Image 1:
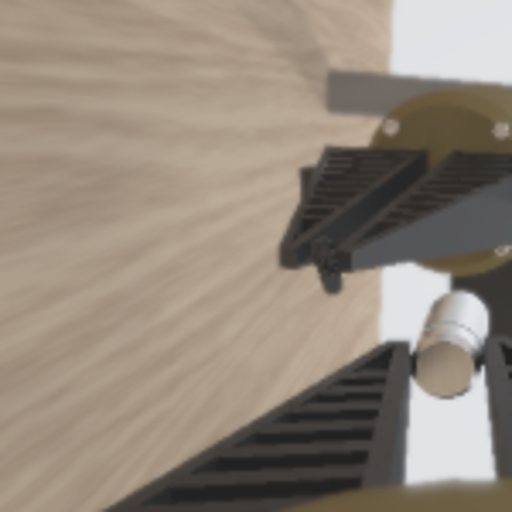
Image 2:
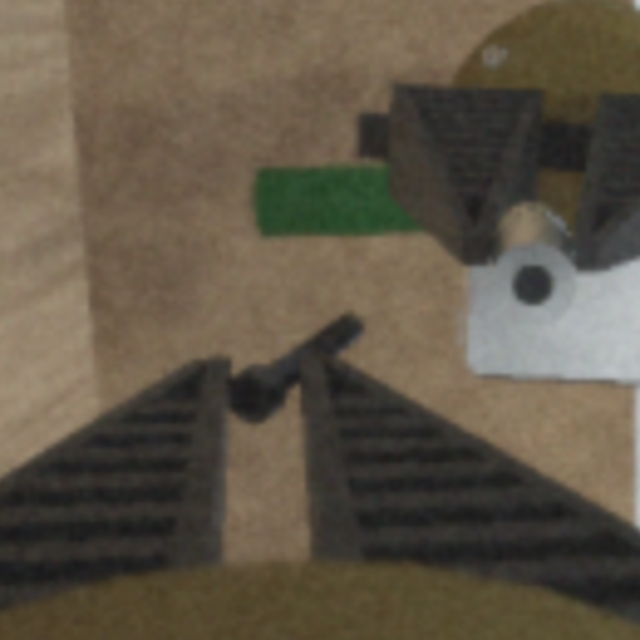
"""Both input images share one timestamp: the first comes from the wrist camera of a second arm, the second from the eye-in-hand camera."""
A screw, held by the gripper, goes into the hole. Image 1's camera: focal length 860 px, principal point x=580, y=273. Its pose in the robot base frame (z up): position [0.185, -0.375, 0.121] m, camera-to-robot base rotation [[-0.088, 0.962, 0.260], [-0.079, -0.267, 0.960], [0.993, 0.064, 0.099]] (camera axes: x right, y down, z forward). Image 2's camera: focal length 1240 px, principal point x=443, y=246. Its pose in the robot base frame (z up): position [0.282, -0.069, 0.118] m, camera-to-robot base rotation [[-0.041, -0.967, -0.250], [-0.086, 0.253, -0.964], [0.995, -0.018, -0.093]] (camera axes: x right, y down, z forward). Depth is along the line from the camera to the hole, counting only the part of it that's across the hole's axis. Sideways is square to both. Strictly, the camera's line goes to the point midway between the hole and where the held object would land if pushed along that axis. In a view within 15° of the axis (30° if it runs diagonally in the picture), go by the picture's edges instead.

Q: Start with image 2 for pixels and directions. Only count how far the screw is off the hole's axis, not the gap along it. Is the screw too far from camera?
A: Yes
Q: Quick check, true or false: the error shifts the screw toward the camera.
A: False
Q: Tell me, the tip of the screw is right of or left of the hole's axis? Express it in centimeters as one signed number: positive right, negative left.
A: -2.2
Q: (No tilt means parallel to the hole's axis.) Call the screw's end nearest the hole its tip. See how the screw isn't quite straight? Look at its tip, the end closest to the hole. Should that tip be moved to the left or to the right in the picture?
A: Left
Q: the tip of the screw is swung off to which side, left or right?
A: right
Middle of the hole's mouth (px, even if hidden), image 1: x=457, y=320
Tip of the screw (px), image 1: x=333, y=285
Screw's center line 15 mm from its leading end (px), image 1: x=326, y=265
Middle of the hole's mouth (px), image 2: x=532, y=285
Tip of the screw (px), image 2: x=351, y=327
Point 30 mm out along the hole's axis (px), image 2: x=535, y=365
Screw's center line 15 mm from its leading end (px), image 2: x=298, y=364
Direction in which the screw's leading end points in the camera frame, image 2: [0.35, -0.23, 0.91]
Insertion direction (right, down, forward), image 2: [0.06, -0.25, 0.97]
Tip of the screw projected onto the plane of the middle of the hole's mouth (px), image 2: x=354, y=320
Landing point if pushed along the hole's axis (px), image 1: x=329, y=290
